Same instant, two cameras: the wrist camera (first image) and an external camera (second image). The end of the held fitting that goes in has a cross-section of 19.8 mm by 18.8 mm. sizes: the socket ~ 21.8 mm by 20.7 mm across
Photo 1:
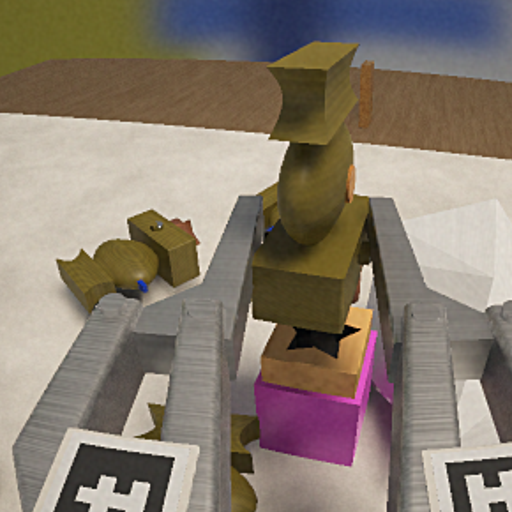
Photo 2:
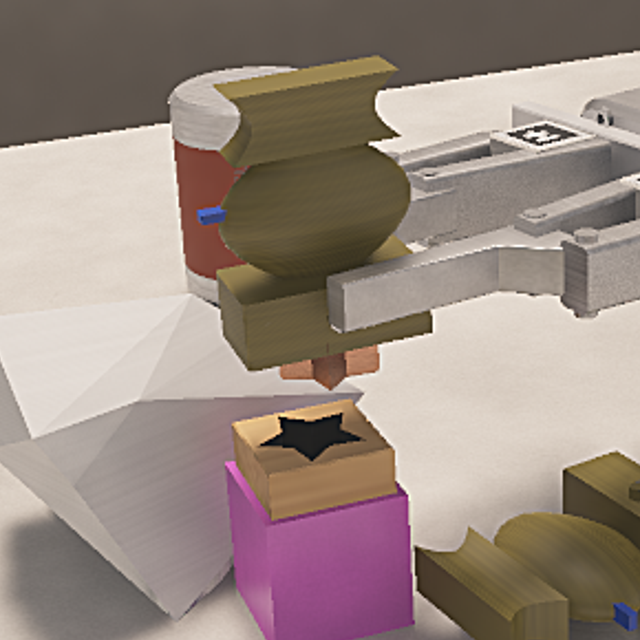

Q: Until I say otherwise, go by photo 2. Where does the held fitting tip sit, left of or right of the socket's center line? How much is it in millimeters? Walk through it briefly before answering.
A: Leading end at (329, 368), socket at (311, 434)
Gap along the axis ≈ 13.6 mm
Pushed straight in, it lands at (333, 429)
Its miss has a component of 22.8 px right
Scale that way ≈ 4.97 px/mm
Offset = 22.8 / 4.97 = 4.6 mm
Final answer: 4.6 mm right
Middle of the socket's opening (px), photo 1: (320, 331)
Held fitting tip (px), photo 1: (317, 303)
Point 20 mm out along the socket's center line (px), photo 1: (321, 271)
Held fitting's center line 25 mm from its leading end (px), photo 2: (319, 252)
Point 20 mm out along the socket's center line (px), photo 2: (304, 344)
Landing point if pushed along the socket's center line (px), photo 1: (316, 343)
